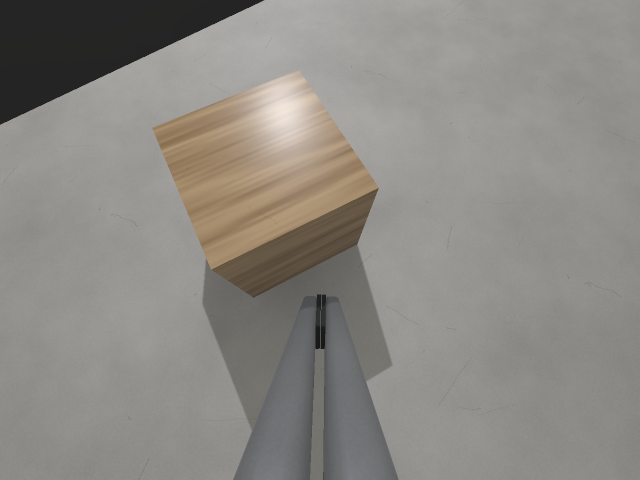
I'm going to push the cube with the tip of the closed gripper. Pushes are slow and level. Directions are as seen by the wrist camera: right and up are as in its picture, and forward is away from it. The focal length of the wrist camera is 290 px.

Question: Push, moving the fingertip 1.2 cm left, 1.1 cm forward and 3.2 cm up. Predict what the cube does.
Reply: It slides along with almost no turn.

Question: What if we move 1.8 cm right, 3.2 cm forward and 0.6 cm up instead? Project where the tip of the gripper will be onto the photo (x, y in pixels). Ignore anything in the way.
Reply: (355, 280)

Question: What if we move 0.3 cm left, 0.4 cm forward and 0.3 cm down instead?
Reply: (313, 309)

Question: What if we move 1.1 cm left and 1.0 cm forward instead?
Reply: (297, 300)
